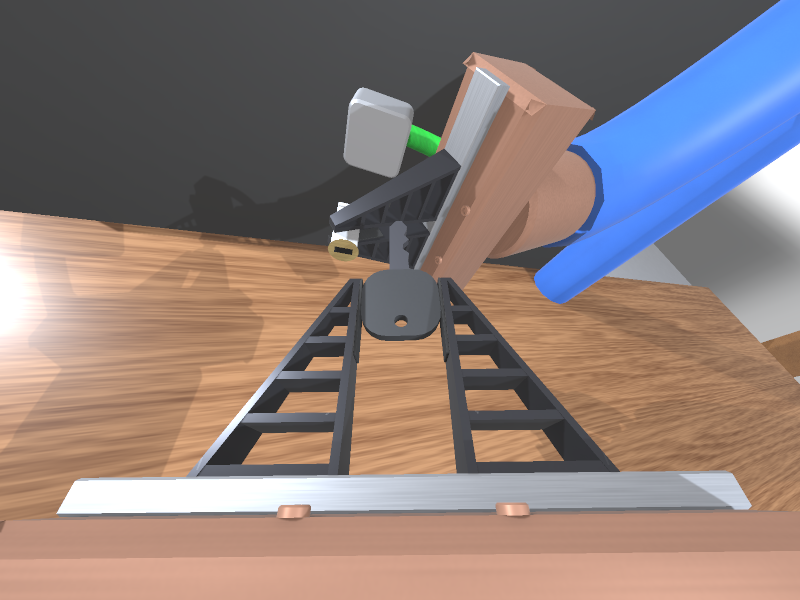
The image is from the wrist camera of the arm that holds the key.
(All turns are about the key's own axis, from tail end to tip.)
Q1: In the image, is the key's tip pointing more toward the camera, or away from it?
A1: Away
